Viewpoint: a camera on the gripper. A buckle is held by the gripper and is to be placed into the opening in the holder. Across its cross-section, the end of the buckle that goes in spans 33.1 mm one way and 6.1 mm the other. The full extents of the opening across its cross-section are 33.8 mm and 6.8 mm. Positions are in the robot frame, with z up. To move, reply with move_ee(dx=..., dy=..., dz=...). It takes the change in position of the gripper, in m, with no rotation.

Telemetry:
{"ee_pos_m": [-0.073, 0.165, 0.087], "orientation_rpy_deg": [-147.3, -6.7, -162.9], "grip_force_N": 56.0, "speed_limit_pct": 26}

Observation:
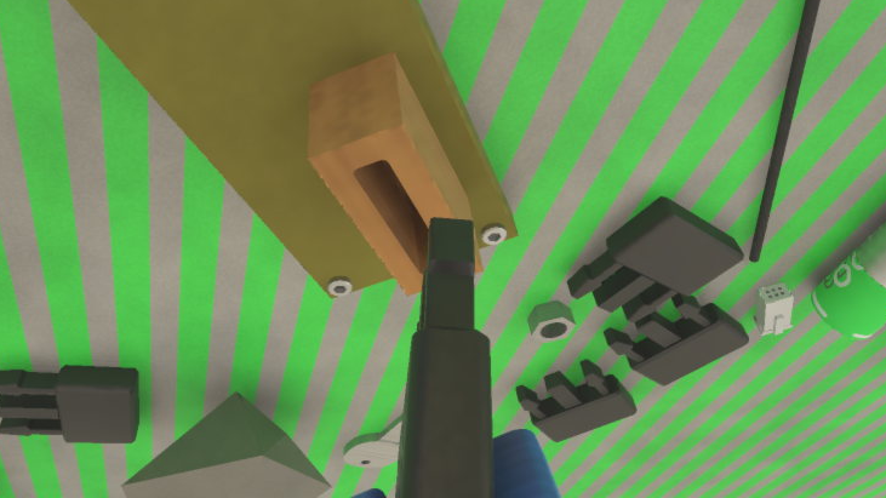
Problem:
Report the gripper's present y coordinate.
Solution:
0.165
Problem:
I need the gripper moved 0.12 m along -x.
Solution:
move_ee(dx=-0.120, dy=0.000, dz=0.000)
